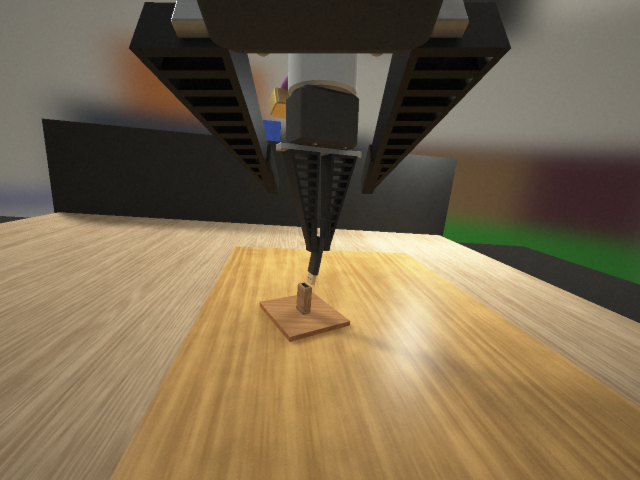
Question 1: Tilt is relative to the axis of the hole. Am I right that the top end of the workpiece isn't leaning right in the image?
No
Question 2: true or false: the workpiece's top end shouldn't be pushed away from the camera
true
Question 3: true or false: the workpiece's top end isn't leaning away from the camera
false
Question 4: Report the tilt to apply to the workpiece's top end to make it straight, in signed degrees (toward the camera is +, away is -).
+5°
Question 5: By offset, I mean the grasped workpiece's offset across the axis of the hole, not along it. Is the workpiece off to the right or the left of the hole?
It's off to the right.
